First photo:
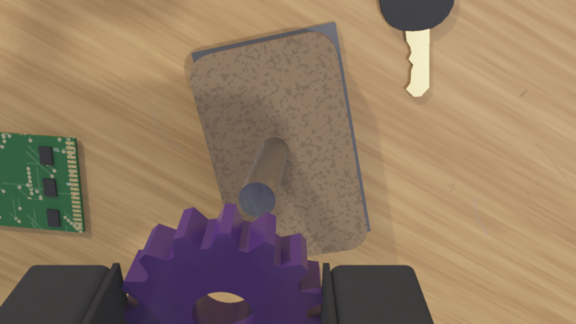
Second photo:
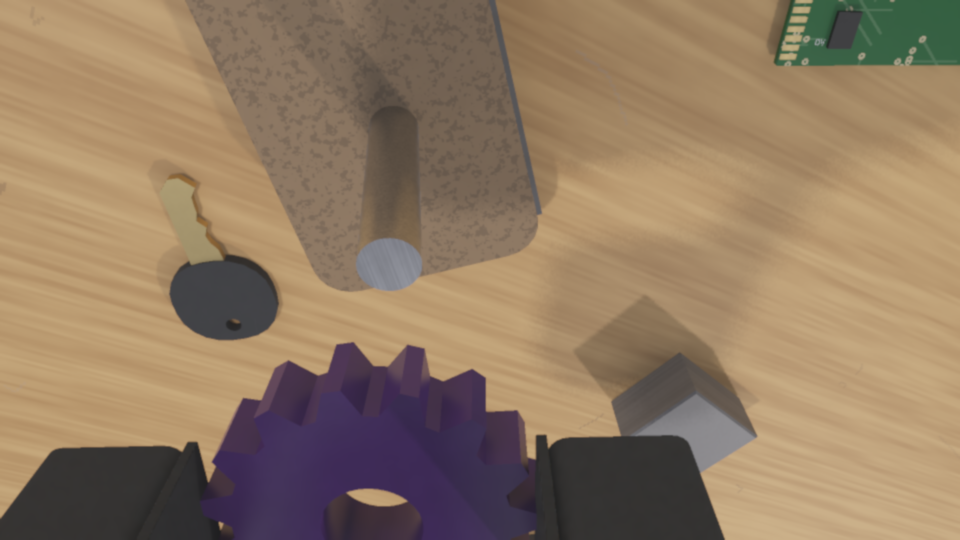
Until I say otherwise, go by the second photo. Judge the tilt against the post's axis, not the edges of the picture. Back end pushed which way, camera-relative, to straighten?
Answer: Away from the camera.
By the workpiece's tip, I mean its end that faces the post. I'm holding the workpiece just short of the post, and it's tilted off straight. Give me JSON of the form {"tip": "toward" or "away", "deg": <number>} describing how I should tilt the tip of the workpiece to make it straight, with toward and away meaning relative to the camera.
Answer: {"tip": "toward", "deg": 9}
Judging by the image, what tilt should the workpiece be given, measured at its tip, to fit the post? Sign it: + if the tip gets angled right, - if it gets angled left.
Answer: -5°
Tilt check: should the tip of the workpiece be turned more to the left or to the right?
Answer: left
